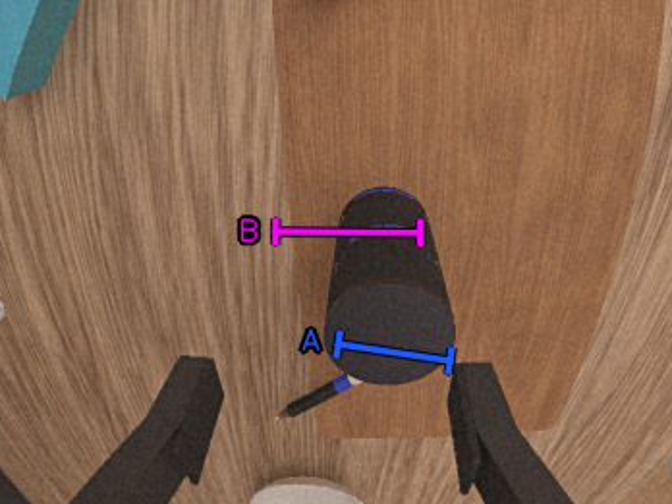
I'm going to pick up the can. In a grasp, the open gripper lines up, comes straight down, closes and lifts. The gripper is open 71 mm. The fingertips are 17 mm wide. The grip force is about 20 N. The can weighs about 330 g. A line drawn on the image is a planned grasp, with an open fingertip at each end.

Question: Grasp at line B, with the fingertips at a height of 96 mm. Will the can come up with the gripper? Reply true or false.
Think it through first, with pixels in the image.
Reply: Open fingertips: [275, 231] and [420, 233]
Way in: clear.
Between the pads: nothing. They close 4 mm to the side of it.
Answer: false
